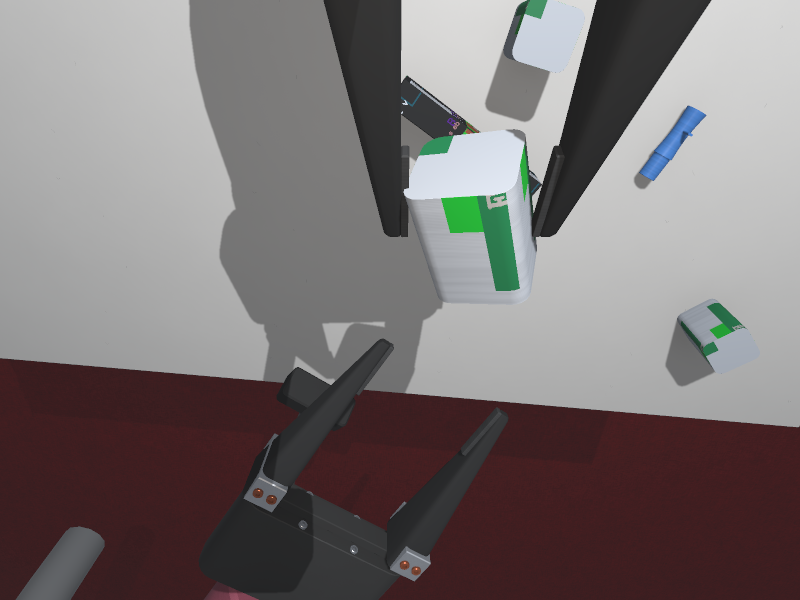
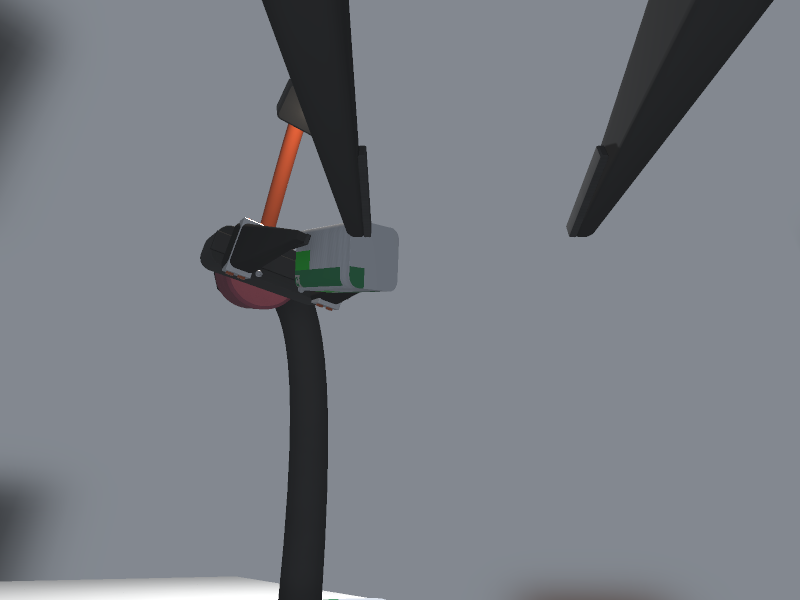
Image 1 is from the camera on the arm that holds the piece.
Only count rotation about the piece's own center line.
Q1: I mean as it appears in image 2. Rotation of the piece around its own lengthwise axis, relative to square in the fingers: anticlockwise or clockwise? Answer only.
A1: anticlockwise
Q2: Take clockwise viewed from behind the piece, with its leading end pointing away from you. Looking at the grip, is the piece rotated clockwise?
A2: yes
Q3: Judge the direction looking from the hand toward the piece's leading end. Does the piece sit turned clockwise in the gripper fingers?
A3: yes
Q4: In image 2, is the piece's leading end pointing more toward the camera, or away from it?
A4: toward
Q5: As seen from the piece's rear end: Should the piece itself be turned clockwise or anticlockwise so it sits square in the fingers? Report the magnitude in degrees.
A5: anticlockwise, 16°
